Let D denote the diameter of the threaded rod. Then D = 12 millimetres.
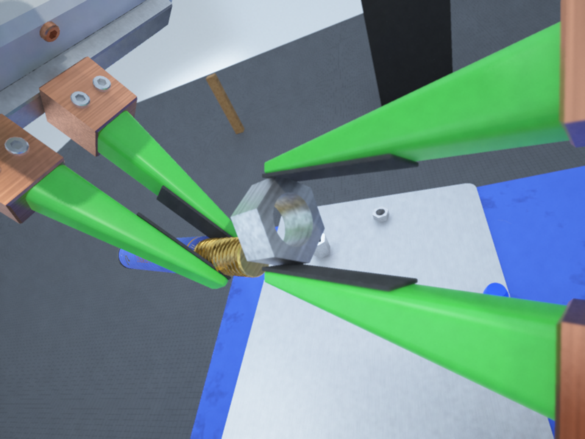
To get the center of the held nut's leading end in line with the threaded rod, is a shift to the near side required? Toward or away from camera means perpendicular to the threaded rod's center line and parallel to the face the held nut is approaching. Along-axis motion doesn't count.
No

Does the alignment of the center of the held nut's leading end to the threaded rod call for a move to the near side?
No

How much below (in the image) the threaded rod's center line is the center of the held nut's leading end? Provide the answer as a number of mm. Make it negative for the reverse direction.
-8.0

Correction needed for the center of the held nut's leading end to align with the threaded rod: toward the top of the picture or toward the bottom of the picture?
Down

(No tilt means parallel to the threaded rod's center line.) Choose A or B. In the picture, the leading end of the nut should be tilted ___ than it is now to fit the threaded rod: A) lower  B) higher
B

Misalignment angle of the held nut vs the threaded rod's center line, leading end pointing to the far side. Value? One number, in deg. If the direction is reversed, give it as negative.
1

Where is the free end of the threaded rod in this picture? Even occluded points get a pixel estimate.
(255, 256)

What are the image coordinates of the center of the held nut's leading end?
(266, 226)

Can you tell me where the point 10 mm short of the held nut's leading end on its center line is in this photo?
(293, 219)

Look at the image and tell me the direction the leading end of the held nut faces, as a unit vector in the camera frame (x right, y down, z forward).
[-0.69, 0.16, 0.70]

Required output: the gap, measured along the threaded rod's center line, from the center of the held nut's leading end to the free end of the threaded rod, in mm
8.4

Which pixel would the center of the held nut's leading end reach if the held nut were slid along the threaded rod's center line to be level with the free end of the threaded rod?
(246, 228)

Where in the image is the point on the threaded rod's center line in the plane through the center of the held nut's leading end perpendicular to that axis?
(276, 257)
